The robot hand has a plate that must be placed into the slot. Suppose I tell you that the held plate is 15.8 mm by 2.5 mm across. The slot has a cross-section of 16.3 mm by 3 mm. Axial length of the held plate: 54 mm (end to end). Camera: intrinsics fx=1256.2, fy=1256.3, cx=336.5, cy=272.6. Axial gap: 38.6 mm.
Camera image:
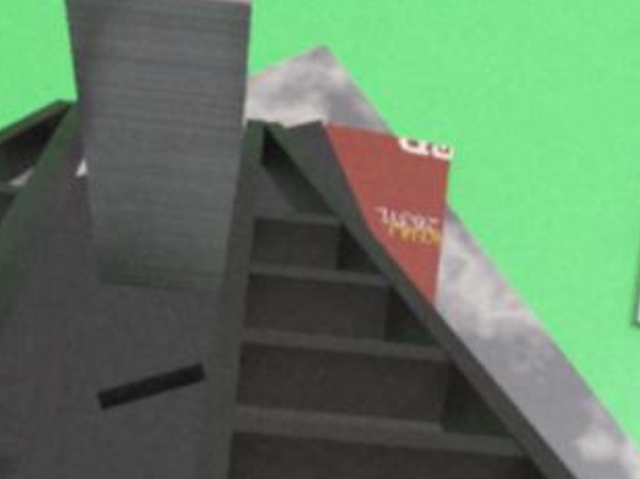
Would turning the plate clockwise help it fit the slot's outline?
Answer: No.

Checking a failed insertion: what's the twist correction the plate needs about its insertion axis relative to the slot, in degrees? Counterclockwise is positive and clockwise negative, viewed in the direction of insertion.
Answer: 24°

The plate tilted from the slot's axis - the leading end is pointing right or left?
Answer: Right

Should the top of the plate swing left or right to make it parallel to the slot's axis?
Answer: Right

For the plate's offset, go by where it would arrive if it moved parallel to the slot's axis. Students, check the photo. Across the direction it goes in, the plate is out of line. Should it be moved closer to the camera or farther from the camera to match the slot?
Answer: Farther

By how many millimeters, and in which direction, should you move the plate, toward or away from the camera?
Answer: 3 mm away from the camera

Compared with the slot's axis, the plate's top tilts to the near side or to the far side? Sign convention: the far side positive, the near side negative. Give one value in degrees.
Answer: -1
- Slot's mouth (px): (152, 386)
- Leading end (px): (167, 281)
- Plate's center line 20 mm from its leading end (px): (165, 194)
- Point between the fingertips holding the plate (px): (168, 130)
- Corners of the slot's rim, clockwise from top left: (96, 392), (201, 362), (208, 379), (101, 410)
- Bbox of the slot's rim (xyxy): [96, 362, 208, 410]
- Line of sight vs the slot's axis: 24°
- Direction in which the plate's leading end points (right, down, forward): [-0.11, 0.47, 0.88]
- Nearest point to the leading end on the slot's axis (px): (157, 259)
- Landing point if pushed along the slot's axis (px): (161, 405)
